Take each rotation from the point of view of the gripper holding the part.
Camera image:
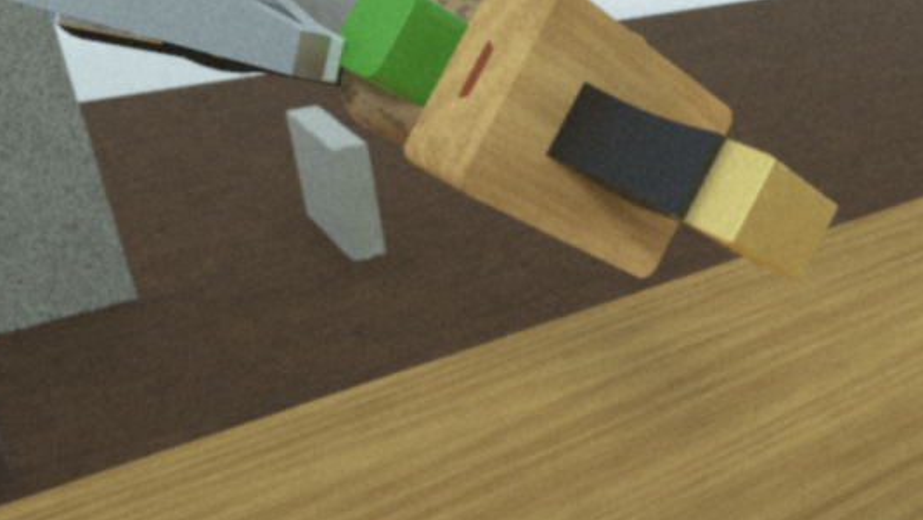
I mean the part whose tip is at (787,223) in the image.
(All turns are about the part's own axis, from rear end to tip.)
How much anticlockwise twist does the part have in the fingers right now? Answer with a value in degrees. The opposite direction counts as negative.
+17
